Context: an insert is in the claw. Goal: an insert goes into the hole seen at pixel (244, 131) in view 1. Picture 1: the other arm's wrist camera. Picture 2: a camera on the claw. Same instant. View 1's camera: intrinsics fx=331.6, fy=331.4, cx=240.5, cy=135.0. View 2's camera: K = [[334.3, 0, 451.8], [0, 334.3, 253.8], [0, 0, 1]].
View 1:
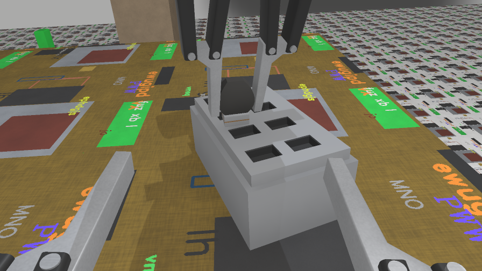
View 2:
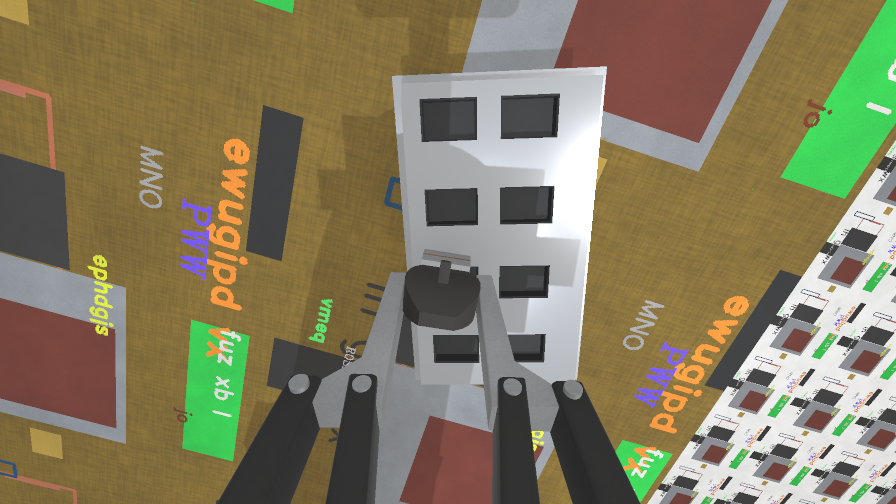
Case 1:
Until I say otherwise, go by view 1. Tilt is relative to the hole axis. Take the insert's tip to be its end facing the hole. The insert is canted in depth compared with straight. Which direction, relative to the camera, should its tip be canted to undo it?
Toward the camera
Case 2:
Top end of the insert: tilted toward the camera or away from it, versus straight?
Toward
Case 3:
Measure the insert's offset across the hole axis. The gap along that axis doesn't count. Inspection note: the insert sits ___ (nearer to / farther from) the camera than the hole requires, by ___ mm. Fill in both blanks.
Farther from, 8.5 mm
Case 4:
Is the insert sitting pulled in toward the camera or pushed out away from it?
Pushed out away from the camera, 8.5 mm.
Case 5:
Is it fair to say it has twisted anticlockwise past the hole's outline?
No
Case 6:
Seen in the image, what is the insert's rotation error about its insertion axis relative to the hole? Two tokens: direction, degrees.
clockwise 11
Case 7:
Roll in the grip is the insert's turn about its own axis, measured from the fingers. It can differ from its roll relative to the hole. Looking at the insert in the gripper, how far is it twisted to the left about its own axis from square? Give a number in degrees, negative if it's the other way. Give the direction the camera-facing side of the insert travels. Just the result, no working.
+6
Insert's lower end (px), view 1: (235, 120)
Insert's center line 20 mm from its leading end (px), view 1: (235, 99)
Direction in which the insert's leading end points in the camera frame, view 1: [0.00, 0.77, 0.64]
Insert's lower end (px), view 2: (445, 265)
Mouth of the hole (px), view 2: (454, 283)
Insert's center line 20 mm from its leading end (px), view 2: (441, 292)
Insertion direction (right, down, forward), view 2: [0.04, -0.30, 0.95]
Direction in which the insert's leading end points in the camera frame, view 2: [0.06, -0.47, 0.88]
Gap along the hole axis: 4.9 mm
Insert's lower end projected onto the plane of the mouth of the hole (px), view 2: (446, 261)
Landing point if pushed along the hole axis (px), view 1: (235, 126)
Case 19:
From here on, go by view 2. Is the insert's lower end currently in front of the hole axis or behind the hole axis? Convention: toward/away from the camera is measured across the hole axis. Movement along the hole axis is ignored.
In front
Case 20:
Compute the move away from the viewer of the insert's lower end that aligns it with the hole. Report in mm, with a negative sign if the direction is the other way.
+9.7
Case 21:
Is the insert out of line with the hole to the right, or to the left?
left
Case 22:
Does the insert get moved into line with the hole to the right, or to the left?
right
